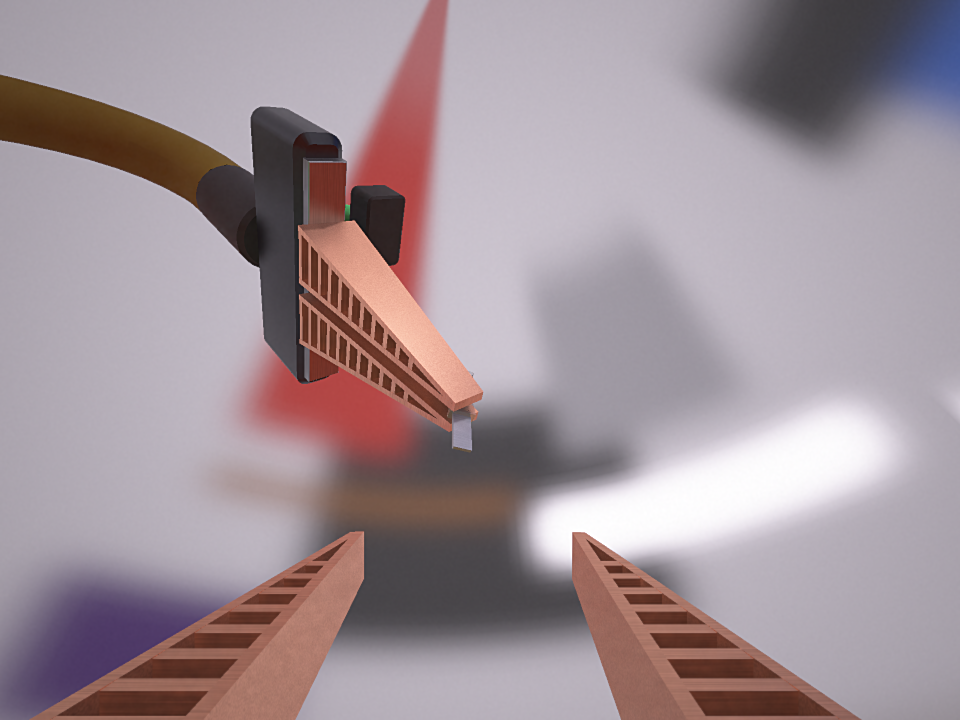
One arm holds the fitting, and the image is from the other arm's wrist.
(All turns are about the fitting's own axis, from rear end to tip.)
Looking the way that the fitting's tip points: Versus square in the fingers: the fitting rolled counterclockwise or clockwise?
Counterclockwise

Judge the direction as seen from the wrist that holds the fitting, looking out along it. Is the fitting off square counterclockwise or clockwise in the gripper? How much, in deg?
Counterclockwise, 11 degrees
